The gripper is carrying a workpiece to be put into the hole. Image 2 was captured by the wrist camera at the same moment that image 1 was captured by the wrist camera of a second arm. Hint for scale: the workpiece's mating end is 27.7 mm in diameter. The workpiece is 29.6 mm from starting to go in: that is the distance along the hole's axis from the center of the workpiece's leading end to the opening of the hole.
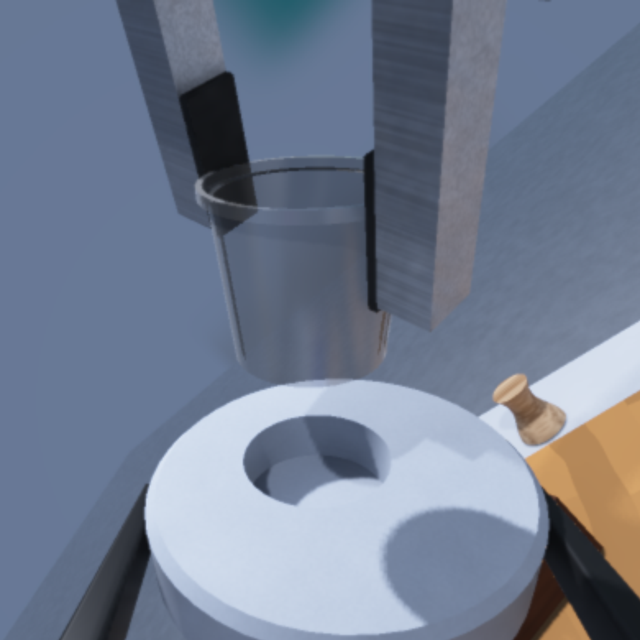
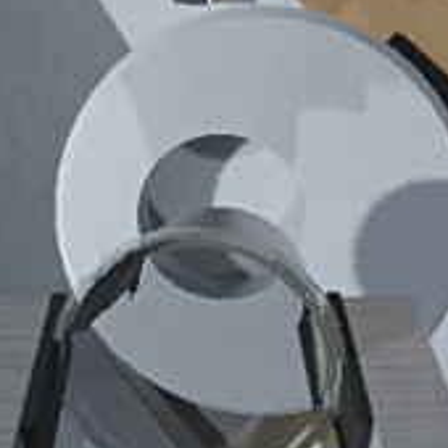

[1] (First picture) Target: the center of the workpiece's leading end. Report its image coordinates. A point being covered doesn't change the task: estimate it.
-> (310, 348)
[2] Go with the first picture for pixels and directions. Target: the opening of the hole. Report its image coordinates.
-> (317, 456)
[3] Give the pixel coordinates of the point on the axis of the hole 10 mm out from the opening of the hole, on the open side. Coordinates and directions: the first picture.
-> (316, 419)
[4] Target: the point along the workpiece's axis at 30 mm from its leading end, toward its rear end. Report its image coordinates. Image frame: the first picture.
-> (308, 181)
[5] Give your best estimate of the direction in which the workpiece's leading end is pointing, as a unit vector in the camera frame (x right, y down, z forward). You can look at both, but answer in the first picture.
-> [0.03, 0.84, 0.54]
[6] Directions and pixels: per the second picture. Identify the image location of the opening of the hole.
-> (220, 218)
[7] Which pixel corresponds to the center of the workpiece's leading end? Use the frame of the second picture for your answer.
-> (221, 293)
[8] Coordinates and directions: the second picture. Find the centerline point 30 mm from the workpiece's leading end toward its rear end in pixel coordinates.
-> (196, 374)
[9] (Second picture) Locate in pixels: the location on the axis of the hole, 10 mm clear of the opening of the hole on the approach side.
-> (215, 232)
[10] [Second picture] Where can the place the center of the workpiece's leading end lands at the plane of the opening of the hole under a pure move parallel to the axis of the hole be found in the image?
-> (235, 243)
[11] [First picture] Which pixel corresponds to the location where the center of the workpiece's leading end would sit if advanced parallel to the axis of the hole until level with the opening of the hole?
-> (312, 472)
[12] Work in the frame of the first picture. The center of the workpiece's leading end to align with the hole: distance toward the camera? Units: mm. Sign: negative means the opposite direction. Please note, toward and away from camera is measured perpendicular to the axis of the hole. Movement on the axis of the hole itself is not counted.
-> -5
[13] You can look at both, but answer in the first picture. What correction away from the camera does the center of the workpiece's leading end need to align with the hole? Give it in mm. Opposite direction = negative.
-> 5
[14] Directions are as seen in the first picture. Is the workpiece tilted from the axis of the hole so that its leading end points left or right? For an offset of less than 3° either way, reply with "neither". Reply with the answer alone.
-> neither
